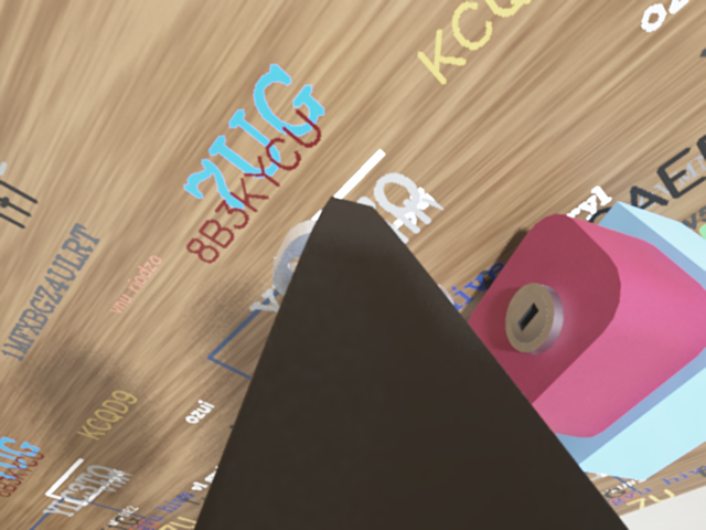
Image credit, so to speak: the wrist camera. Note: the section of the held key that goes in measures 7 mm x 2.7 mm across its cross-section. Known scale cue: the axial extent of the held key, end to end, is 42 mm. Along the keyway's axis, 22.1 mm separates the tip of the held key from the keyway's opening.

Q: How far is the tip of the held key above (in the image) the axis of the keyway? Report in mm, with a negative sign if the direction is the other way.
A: -1
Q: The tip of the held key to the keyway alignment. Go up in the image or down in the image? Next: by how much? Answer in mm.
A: up, 1 mm
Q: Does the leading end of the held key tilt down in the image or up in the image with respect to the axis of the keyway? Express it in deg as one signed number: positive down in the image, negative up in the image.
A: +2
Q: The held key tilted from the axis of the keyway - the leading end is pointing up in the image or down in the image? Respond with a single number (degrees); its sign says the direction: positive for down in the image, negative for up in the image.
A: +2
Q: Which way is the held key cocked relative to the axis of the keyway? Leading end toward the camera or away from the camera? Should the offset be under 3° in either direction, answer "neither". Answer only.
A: away
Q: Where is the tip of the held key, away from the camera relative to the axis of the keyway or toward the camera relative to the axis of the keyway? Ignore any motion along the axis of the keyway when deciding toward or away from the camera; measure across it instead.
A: toward
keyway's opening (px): (527, 317)
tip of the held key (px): (449, 302)
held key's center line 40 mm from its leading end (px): (287, 256)
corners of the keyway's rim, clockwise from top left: (533, 302), (539, 310), (522, 331), (517, 323)
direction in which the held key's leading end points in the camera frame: [0.88, 0.26, 0.39]
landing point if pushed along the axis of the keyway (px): (529, 322)
